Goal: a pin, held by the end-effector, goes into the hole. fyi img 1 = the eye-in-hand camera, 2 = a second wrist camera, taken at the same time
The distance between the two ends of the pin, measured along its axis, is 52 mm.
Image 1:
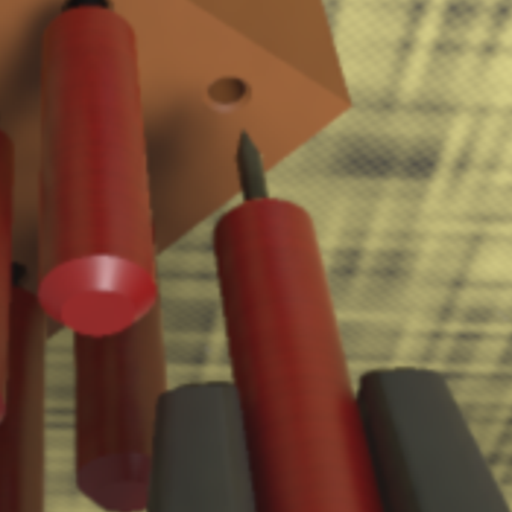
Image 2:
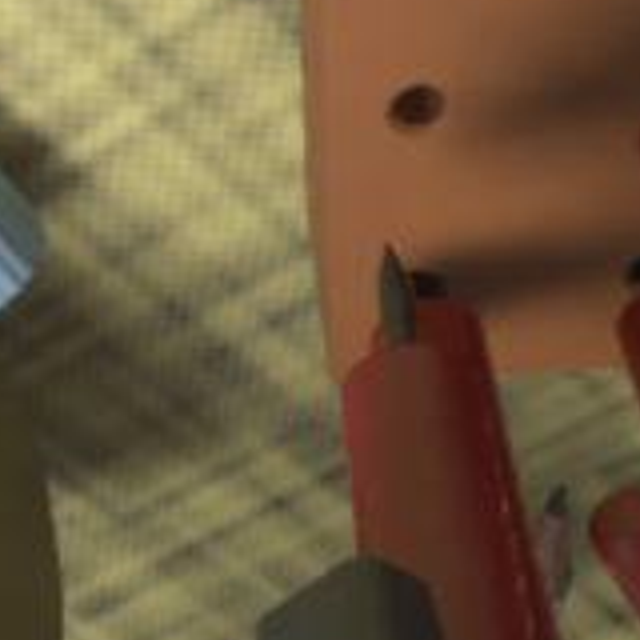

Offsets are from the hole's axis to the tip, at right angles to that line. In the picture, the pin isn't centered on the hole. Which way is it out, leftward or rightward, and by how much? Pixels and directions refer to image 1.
Rightward, 1.1 mm
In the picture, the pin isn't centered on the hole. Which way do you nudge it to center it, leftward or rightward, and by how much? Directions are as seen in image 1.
Leftward, 1.1 mm
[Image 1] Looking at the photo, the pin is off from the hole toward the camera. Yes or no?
Yes
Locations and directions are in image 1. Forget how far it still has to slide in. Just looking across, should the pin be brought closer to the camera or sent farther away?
farther away
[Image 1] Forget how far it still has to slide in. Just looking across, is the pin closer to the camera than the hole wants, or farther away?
closer
